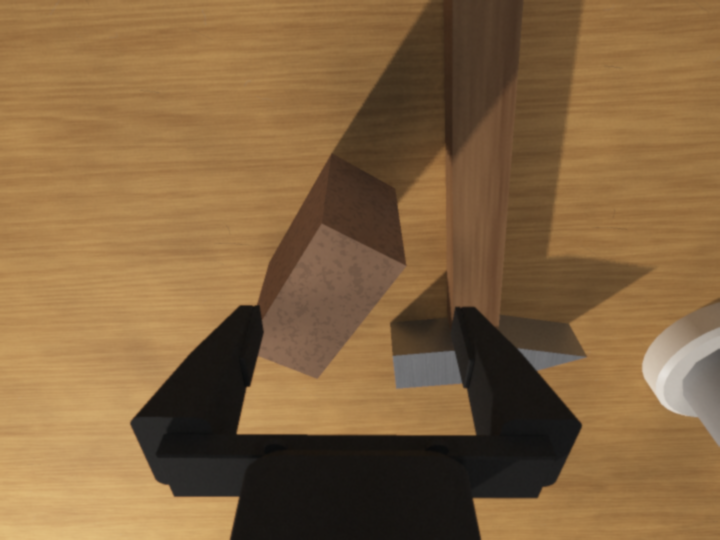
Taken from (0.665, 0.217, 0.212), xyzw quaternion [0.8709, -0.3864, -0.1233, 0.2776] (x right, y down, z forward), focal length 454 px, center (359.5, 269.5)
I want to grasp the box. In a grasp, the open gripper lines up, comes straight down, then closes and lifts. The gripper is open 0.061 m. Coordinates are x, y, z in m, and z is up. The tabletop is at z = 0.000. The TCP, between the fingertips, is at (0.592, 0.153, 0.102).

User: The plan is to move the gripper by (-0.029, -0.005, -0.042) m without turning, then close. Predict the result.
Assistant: It's held firmly, and lifts cleanly.
